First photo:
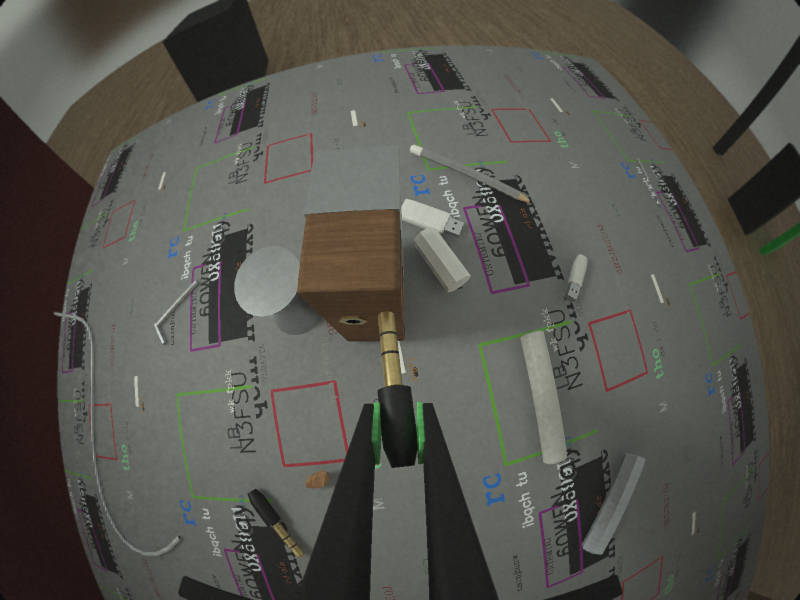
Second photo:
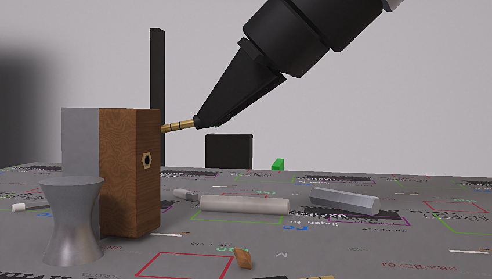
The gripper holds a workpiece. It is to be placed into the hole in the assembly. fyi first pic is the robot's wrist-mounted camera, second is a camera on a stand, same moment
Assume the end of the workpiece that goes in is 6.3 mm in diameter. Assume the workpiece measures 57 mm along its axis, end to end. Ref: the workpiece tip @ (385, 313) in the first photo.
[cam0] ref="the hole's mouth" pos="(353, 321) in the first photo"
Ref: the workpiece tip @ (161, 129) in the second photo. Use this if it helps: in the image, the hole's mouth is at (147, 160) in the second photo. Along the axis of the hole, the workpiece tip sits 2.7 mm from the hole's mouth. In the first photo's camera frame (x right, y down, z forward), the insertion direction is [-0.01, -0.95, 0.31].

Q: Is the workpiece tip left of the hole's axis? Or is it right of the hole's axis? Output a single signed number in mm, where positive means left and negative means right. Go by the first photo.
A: -13.7
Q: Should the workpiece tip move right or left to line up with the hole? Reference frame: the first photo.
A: Left
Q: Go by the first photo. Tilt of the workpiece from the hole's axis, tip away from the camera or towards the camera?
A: Away
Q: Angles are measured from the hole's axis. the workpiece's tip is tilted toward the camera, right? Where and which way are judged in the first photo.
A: no
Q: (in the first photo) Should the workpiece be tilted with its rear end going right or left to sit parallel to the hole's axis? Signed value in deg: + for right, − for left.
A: -4.5
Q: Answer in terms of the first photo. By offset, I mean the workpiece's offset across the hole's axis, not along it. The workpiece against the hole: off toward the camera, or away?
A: toward the camera
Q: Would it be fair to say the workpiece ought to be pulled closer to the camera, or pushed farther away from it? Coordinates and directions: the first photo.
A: pushed
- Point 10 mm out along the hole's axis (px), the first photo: (352, 342)
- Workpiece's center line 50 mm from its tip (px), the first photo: (400, 446)
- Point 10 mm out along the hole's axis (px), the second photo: (158, 161)
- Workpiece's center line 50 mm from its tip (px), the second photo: (220, 117)
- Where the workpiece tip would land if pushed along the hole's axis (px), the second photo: (158, 129)
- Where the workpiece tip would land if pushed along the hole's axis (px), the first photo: (385, 306)
